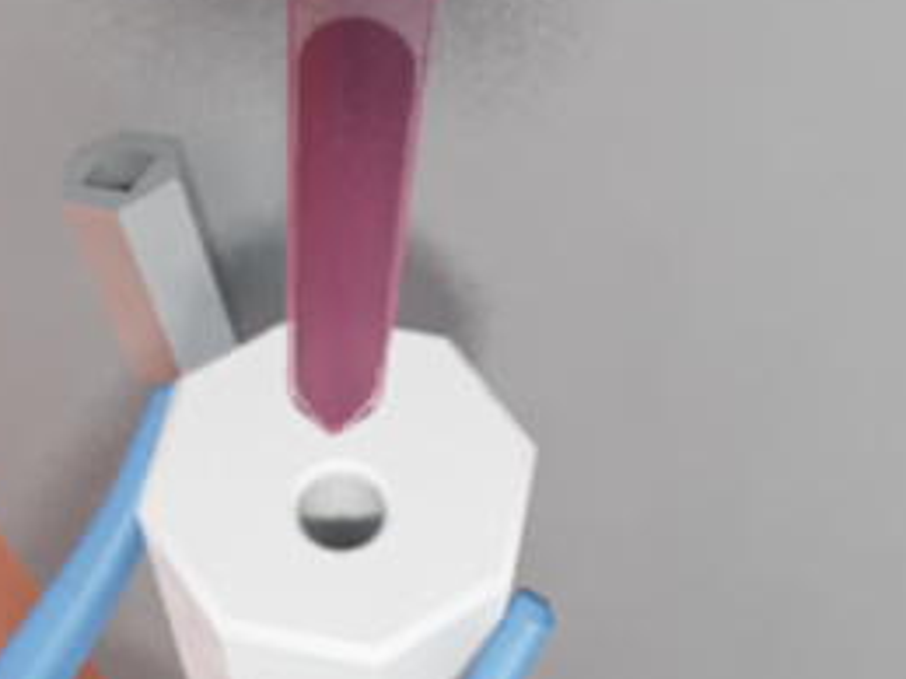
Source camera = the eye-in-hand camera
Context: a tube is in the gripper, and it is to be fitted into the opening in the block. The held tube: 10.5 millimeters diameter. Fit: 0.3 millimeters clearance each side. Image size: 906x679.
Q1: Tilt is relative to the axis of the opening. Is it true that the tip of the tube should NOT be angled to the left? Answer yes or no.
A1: yes
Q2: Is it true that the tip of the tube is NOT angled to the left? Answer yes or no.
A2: no
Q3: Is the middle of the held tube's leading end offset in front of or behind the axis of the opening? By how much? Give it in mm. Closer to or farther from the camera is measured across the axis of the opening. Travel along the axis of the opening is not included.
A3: 1 mm behind
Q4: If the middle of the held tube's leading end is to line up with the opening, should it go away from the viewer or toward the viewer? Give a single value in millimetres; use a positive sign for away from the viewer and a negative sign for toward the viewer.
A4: -1
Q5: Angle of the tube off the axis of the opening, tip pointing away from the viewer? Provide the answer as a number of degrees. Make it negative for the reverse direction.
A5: 3
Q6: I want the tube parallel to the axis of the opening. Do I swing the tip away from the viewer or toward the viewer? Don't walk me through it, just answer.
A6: Toward
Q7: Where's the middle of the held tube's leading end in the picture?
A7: (332, 426)
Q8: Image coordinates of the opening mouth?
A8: (341, 506)
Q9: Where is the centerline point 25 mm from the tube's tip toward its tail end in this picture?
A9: (341, 296)
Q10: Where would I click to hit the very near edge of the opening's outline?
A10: (342, 547)
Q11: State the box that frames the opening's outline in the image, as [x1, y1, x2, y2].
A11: [295, 465, 386, 547]
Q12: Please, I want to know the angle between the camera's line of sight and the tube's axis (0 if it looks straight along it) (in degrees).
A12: 28
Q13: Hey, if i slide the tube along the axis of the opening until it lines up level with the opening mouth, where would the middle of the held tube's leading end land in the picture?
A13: (334, 496)
